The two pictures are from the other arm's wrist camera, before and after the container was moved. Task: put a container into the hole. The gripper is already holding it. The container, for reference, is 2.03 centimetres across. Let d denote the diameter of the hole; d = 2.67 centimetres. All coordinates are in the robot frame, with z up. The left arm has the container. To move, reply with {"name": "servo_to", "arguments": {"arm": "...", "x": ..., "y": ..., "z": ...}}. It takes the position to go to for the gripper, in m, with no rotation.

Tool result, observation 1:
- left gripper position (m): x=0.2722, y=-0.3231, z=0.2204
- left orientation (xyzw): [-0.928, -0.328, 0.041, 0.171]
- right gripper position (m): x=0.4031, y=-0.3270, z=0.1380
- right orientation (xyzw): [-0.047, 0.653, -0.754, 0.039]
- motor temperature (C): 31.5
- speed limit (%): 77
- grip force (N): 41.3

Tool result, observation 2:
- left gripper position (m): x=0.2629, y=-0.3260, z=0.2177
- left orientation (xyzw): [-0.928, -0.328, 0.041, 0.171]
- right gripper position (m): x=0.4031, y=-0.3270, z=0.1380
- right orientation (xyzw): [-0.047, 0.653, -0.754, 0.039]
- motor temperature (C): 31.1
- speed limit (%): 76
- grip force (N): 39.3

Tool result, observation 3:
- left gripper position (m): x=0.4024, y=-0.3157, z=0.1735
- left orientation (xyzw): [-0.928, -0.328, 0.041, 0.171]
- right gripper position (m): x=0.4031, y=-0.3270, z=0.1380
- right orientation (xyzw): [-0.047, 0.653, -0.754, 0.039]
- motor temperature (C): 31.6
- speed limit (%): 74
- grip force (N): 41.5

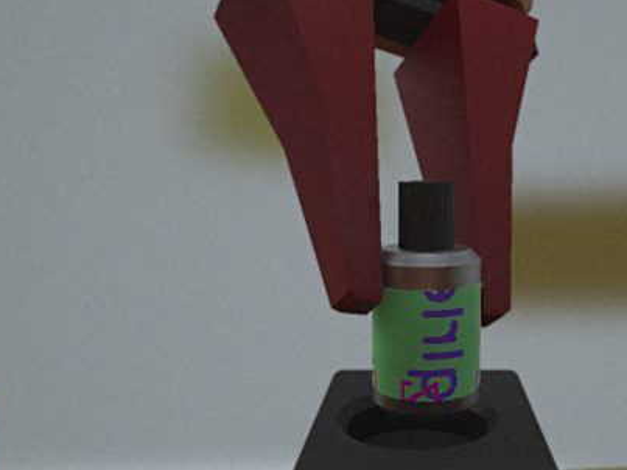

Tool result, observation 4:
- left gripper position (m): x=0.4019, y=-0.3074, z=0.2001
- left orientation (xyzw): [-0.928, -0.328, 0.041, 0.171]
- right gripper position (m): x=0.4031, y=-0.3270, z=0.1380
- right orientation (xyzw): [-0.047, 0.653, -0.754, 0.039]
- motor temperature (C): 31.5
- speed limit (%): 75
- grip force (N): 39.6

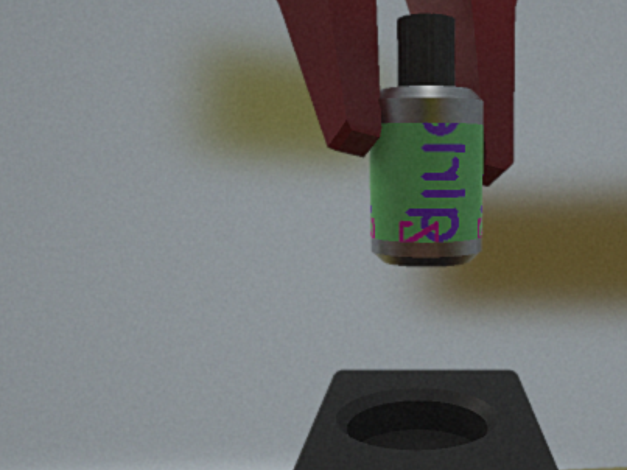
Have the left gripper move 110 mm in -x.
{"name": "servo_to", "arguments": {"arm": "left", "x": 0.2919, "y": -0.3074, "z": 0.2001}}
